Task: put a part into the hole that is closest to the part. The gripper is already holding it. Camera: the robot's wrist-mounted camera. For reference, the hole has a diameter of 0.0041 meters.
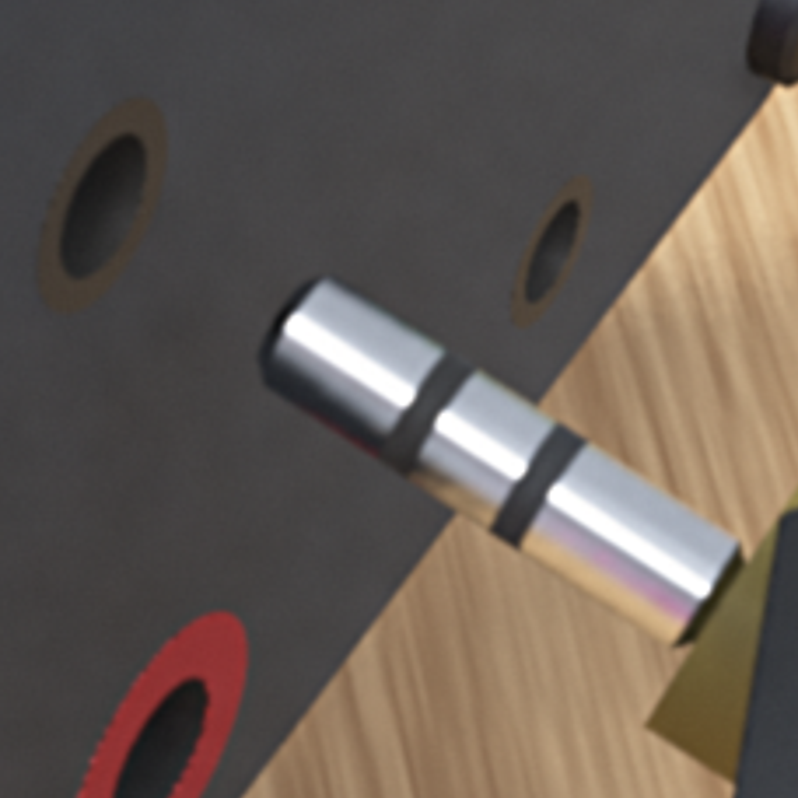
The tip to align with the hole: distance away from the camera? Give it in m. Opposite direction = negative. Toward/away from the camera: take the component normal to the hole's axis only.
-0.003
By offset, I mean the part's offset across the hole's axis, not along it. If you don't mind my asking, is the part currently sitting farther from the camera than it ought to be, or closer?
farther
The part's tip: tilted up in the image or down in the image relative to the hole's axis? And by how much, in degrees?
8° up
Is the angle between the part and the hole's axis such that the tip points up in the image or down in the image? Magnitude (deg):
8° up
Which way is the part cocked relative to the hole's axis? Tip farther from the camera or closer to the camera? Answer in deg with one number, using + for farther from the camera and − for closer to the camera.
-11
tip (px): [282, 320]
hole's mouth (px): [102, 206]
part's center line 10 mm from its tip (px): [596, 523]
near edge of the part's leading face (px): [274, 318]
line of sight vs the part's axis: 80°
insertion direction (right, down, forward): [-0.87, -0.44, 0.21]
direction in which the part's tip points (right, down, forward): [-0.84, -0.54, 0.00]
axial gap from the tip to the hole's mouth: 0.005 m
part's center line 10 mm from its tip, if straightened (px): [608, 475]
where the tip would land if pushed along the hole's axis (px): [129, 247]
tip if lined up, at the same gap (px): [259, 280]
